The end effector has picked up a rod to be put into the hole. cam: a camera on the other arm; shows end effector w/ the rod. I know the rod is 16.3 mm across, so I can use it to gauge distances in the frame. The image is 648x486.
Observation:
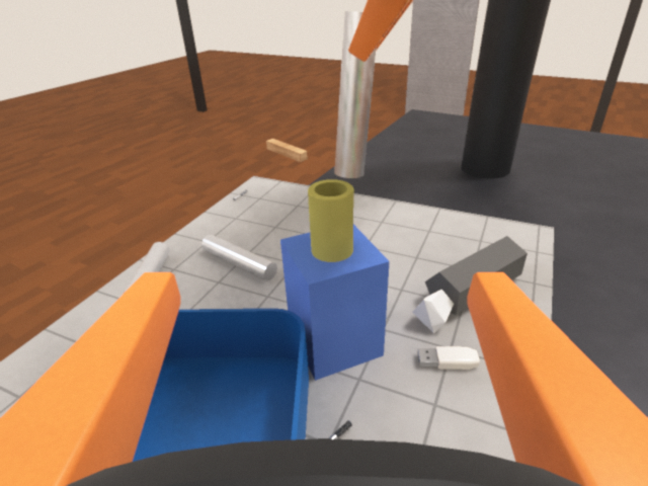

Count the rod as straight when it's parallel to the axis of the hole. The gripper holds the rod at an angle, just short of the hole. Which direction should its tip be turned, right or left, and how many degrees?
Right, 4.7 degrees
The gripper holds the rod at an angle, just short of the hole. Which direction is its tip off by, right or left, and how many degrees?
Left, 4.7 degrees
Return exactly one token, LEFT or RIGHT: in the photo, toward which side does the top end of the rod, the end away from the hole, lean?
RIGHT
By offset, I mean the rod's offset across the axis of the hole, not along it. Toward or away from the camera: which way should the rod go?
Toward the camera
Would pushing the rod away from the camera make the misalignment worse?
Yes
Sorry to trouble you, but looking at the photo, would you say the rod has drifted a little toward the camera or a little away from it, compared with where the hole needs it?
away
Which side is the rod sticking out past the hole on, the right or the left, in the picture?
right
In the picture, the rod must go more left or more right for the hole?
More left
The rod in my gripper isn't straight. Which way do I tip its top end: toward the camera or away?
Toward the camera.
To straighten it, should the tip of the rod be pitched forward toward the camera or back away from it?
The tip should be pitched back away from the camera.
